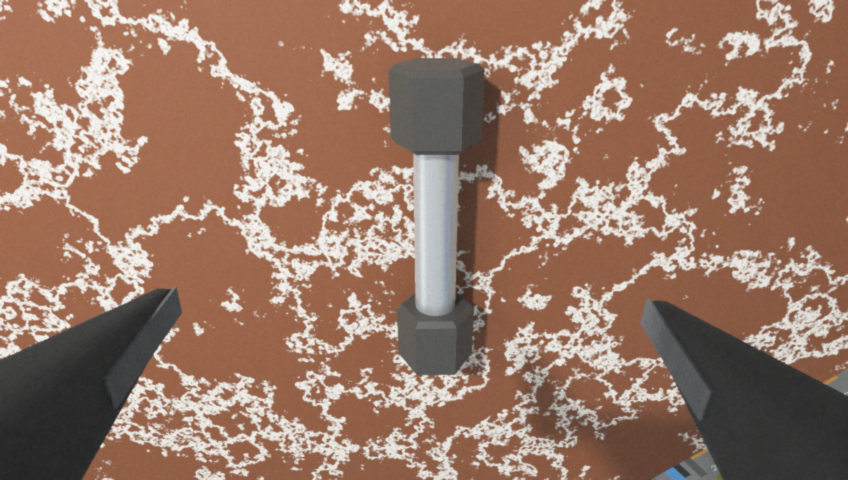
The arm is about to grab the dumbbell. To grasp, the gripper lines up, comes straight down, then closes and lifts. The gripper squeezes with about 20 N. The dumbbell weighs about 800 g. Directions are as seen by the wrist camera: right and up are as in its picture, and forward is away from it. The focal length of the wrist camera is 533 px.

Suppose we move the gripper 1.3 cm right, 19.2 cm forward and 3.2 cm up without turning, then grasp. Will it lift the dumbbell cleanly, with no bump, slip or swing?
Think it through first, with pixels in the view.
Open fingertips: [360, 203] and [526, 208]
Their height above the table: 1.5 cm
Way in: clear.
The fingers overlap it by 1.7 cm from their tips.
Width at the pads: 2.3 cm
Once gripped, the pads press on it head-on.
Weight: about 800 g
Center of mass: [435, 230], 1.3 cm horizontally from the middle of where it's gripped
The pads can hold that.
Answer: Yes.

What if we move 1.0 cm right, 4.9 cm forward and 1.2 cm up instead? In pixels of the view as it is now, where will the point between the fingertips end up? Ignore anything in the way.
[449, 245]

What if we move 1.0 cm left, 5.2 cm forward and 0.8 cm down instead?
[384, 311]

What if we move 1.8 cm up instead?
[411, 217]

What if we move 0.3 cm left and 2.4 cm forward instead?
[402, 294]

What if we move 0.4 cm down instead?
[413, 326]

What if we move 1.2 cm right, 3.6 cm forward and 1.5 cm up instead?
[458, 233]
